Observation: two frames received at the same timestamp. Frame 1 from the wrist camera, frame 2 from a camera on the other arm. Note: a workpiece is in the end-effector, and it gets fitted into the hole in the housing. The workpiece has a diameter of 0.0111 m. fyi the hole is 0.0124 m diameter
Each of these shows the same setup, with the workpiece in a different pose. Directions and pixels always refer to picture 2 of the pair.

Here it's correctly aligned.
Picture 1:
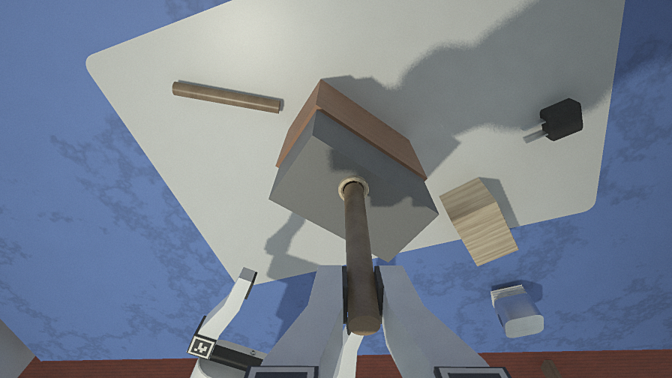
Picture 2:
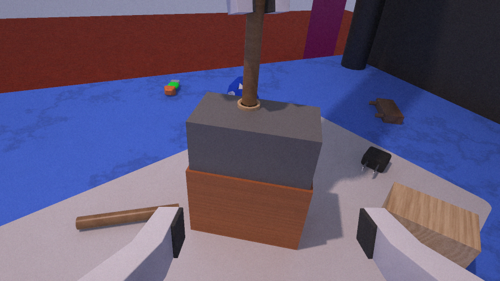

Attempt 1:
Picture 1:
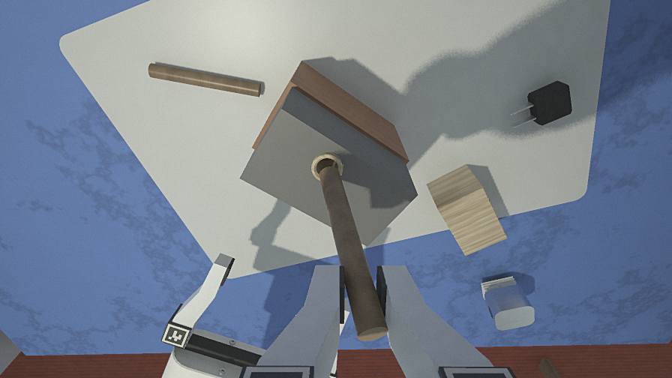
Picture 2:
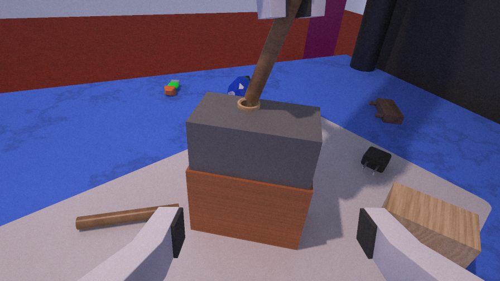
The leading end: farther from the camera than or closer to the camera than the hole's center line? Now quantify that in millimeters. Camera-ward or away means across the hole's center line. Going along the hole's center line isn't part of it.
0 mm
